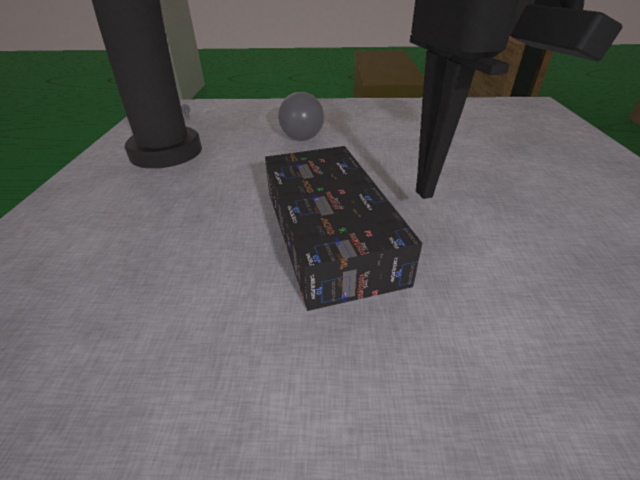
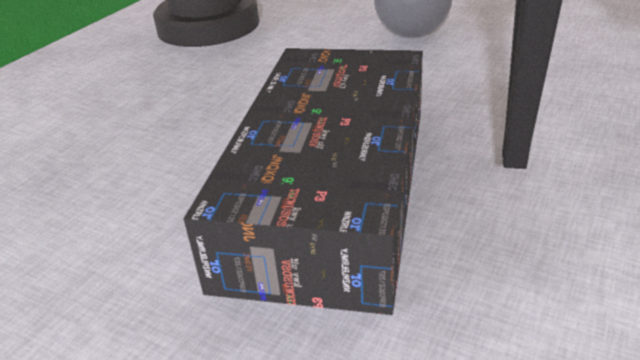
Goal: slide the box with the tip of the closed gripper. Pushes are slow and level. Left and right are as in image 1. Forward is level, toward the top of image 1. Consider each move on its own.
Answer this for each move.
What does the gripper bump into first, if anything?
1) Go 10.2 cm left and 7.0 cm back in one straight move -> The box
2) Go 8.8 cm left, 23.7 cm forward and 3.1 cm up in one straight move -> Nothing
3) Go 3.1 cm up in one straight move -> Nothing
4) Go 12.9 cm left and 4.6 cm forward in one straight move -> The box
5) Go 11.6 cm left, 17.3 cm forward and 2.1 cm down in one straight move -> The ball
